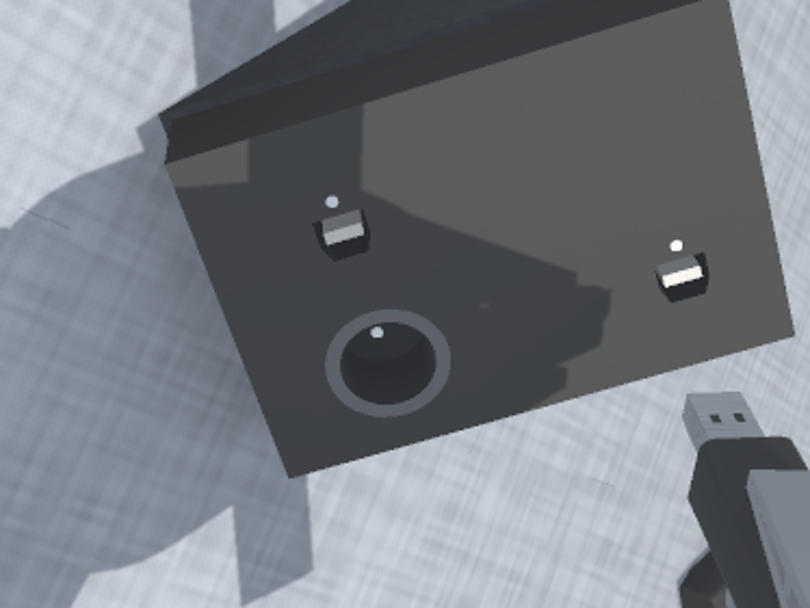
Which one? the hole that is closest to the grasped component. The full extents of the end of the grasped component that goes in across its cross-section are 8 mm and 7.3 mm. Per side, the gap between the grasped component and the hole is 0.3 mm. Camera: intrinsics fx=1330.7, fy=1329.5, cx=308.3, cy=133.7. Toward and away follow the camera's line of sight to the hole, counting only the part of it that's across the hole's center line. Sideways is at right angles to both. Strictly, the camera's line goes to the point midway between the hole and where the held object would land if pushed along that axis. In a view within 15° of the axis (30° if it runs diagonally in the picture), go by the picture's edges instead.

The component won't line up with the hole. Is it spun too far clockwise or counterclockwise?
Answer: It's spun 19° too far clockwise.
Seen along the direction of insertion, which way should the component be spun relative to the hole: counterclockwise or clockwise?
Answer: It should be spun counterclockwise.
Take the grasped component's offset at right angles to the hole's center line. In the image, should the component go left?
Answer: No
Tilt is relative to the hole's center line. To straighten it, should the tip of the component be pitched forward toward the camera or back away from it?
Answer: The tip should be pitched back away from the camera.
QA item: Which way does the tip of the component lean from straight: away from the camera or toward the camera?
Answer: The tip leans 7° toward the camera.
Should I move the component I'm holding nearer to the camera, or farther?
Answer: I should move it nearer.
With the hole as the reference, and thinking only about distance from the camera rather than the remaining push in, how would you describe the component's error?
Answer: Further from the camera than the target
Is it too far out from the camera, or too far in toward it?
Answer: Too far out from the camera, 1.0 mm.
